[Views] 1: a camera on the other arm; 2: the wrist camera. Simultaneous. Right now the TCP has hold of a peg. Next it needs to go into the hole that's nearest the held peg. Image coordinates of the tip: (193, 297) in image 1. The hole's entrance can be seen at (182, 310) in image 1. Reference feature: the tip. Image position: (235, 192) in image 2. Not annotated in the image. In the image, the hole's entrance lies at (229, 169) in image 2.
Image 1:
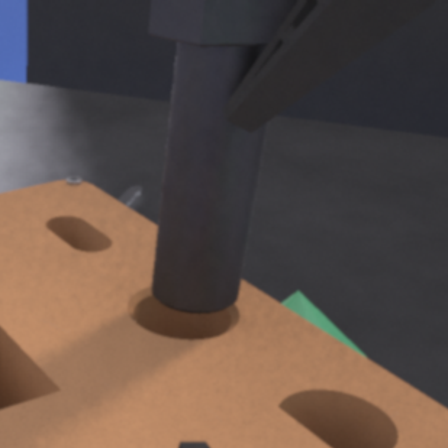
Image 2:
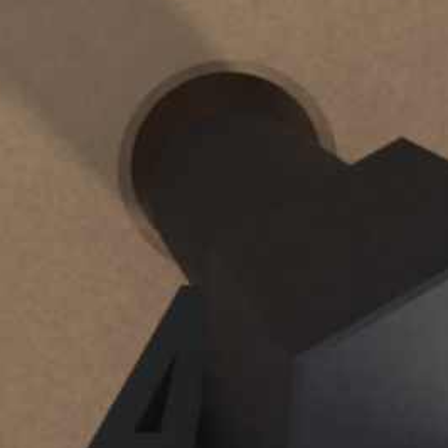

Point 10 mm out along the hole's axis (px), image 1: (187, 281)
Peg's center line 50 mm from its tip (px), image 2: (323, 281)
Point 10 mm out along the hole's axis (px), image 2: (238, 182)
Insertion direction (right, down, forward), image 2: [-0.25, -0.20, 0.95]
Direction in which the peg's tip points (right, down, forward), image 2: [-0.32, -0.20, 0.93]
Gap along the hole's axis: 4.4 mm
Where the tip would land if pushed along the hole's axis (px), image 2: (231, 187)
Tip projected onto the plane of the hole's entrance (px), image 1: (191, 309)
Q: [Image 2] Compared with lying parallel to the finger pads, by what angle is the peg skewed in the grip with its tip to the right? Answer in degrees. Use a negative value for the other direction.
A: -18
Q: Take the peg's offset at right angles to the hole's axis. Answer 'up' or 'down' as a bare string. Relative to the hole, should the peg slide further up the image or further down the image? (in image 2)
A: up
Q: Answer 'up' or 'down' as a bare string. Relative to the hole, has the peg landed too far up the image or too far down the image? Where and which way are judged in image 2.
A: down
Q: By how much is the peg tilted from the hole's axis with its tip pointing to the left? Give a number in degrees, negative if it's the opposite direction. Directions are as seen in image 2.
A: 4
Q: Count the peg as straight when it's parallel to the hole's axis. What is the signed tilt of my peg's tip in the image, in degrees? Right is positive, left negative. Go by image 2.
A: -4°
